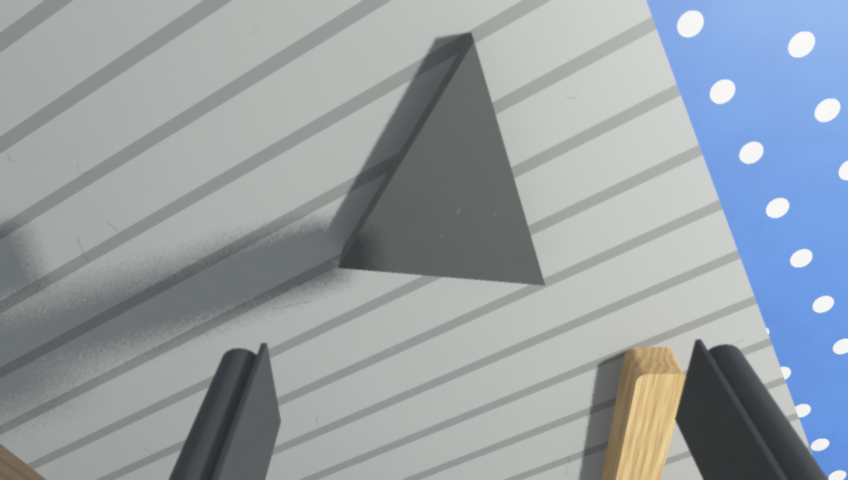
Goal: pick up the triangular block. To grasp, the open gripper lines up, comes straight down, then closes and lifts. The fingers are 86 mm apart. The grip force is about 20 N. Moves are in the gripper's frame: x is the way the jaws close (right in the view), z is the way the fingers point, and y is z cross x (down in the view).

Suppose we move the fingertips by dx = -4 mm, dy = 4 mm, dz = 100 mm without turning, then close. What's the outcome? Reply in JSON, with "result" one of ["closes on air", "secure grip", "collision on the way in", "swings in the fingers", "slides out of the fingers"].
{"result": "secure grip"}

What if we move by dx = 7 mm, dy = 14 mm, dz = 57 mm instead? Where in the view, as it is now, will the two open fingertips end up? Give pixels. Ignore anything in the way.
(343, 285) and (628, 282)
